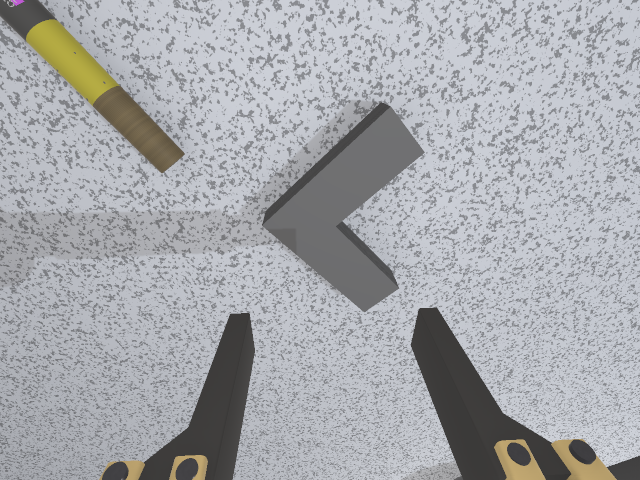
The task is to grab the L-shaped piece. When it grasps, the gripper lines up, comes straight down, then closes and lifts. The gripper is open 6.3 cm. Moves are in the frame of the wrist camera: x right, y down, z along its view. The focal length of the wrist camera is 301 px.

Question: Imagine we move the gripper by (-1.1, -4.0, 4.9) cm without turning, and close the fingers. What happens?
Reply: The fingers miss it, and close on air.

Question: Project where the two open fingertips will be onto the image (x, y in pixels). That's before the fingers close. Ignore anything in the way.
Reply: (252, 232) and (366, 230)

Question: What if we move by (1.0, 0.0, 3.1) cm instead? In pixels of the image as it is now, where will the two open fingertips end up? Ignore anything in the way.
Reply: (286, 312) and (414, 308)

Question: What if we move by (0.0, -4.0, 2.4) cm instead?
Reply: (264, 231) and (398, 228)
